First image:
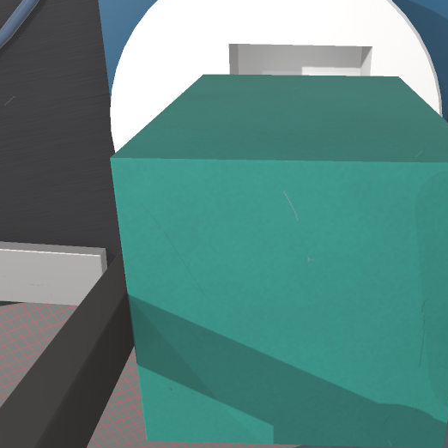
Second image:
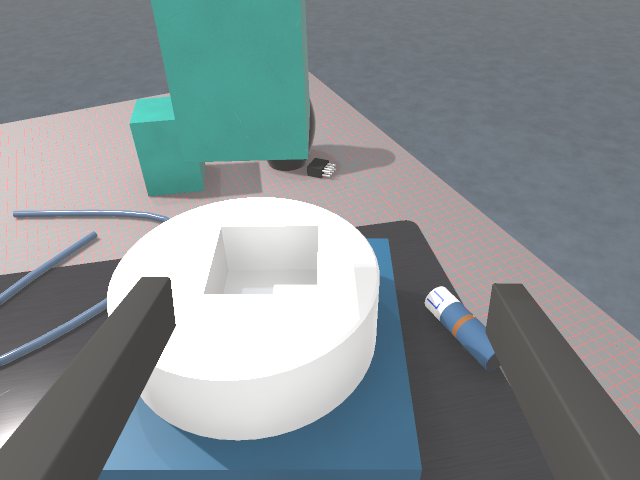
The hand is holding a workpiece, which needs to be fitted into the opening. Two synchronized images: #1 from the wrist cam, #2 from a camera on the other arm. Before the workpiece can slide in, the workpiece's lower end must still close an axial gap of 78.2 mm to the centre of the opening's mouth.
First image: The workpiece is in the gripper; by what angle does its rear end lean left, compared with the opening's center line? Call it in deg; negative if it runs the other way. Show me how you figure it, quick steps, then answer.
Leading end at (299, 167)
50 mm back along its center line: (297, 237)
If it were straight, that would be at (299, 242)
The difference has a component of 1.6 px left
At about 4.35 px/mm, that's 1.6 / 4.35 = 0.4 mm
Its rear end leans asin(0.4 / 50) = 0° that way
=> 0

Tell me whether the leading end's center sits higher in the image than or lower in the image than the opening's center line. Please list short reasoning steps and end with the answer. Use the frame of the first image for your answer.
Leading end at (299, 167), opening at (298, 115)
Gap along the axis ≈ 78.2 mm
Pushed straight in, it lands at (298, 108)
Its miss has a component of 7.5 px up in the image
Scale that way ≈ 2.17 px/mm
Offset = 7.5 / 2.17 = 3.5 mm
=> higher

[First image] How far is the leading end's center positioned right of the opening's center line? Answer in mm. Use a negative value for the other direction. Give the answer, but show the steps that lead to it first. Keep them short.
Leading end at (299, 167), opening at (298, 115)
Gap along the axis ≈ 78.2 mm
Pushed straight in, it lands at (298, 108)
Its miss has a component of 0.1 px right
Scale that way ≈ 2.2 px/mm
Offset = 0.1 / 2.2 = 0.0 mm
=> 0.0

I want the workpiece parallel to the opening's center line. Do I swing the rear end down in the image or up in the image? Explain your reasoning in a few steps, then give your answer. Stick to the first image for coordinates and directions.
Leading end at (299, 167)
50 mm back along its center line: (297, 237)
If it were straight, that would be at (299, 242)
The difference has a component of 5.2 px up in the image
At about 3.85 px/mm, that's 5.2 / 3.85 = 1.4 mm
Its rear end leans asin(1.4 / 50) = 2° that way, so its leading end points down in the image
=> down

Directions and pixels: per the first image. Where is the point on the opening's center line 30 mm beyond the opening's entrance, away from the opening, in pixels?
(298, 134)

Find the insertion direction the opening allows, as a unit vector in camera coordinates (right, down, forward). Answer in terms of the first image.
[0.02, -0.41, 0.91]

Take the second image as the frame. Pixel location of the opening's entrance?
(265, 257)

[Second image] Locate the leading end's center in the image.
(252, 134)

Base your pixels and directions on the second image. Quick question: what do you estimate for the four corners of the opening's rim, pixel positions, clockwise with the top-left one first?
(221, 227), (318, 225), (316, 293), (203, 294)

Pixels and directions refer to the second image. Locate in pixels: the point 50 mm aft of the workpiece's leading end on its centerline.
(240, 31)

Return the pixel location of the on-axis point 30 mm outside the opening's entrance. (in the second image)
(260, 216)

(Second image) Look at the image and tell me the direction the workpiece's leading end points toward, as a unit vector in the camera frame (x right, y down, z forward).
[0.03, 0.81, 0.59]

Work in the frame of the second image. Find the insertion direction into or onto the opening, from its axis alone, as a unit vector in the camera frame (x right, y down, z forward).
[0.02, 0.79, 0.61]

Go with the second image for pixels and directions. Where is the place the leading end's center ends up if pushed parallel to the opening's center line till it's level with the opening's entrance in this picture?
(265, 253)

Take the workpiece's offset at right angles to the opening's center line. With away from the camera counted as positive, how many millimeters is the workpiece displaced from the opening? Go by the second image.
3.4 mm

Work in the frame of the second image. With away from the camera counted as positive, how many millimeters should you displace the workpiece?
-3.4 mm
